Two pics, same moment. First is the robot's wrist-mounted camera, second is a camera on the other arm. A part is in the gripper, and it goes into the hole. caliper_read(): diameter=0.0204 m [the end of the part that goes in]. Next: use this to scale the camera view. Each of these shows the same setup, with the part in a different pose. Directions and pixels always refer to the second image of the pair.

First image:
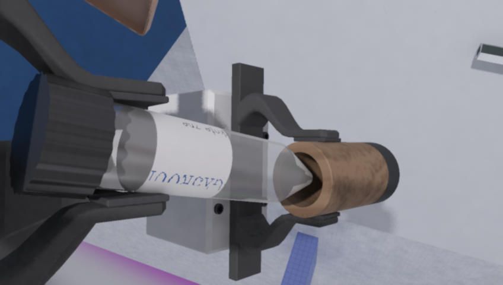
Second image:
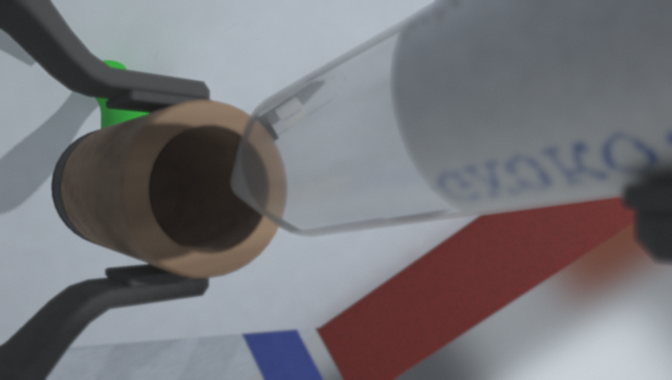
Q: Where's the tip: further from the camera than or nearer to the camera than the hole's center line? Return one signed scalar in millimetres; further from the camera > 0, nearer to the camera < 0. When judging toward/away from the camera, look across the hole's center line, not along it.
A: 4.7

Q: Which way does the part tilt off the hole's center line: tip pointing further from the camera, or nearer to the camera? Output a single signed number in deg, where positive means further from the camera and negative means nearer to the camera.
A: 1

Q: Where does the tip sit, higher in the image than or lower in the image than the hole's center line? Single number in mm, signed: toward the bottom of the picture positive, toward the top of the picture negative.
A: -1.0
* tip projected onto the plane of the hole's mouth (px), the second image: (239, 183)

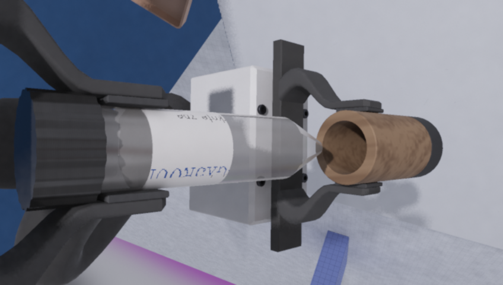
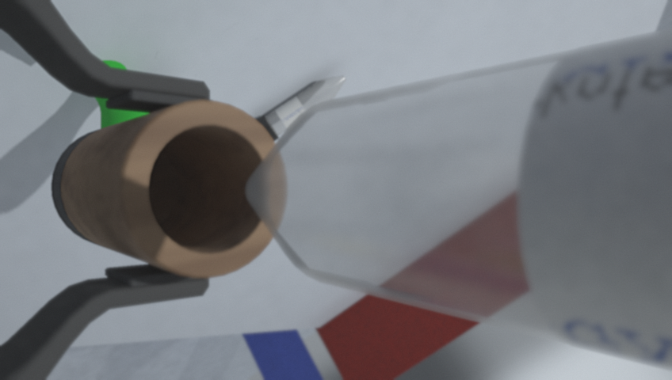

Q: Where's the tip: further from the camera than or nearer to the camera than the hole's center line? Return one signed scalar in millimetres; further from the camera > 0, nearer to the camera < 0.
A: 0.0

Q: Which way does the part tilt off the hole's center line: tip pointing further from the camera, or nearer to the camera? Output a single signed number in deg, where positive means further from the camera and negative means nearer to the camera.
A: 0

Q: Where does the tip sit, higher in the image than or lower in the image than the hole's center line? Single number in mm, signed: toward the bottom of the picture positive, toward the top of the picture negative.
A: 0.0
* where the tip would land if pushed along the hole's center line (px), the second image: (213, 189)

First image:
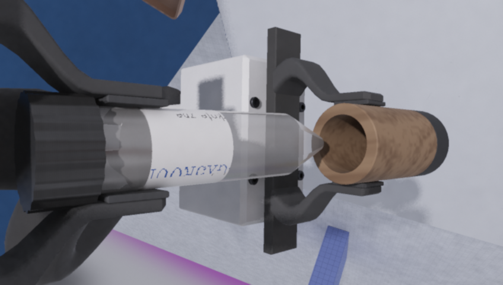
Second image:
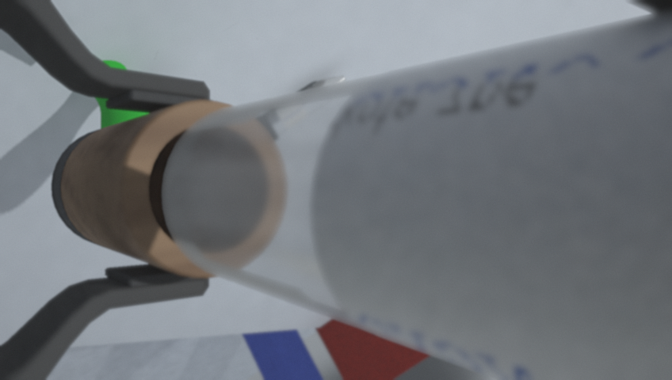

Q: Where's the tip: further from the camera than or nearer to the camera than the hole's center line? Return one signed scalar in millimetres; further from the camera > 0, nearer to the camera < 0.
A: -6.5

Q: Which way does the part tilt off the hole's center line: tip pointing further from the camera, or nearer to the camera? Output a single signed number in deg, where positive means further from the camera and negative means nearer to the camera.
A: 0
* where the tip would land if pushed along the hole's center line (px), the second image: (174, 188)

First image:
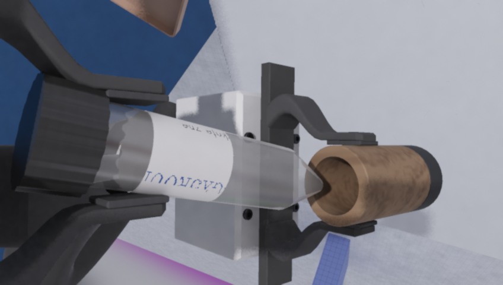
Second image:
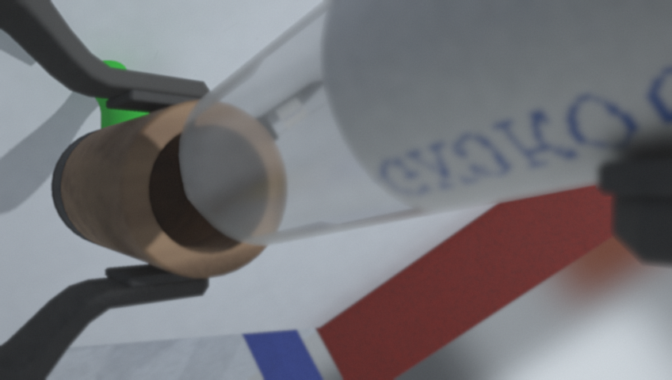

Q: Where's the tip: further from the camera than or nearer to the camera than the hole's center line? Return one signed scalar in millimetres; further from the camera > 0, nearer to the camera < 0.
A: -4.0

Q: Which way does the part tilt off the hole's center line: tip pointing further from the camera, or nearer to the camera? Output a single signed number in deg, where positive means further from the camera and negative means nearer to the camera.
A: 1
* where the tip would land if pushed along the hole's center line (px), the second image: (190, 188)

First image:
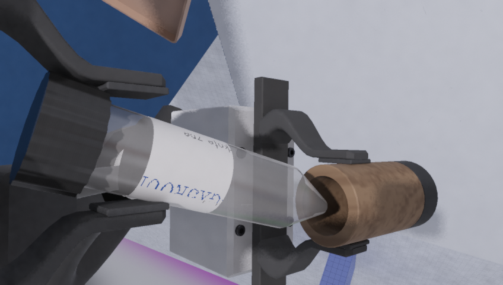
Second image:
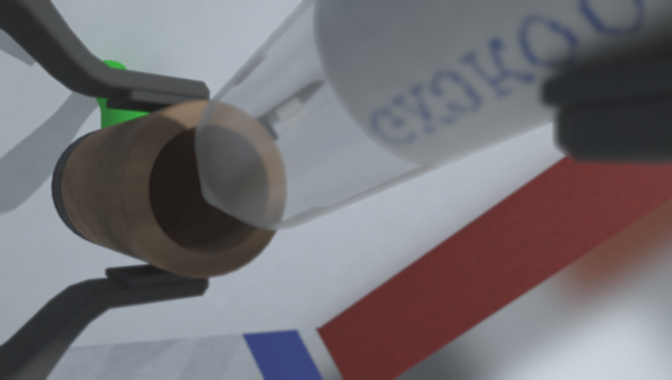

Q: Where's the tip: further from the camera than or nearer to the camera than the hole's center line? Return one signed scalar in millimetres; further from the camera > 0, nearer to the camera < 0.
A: 0.1

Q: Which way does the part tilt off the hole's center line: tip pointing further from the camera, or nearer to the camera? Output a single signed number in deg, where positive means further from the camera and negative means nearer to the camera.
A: 3

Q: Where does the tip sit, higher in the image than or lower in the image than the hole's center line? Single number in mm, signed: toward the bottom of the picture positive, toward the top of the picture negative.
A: 0.2
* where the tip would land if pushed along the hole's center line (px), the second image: (214, 190)
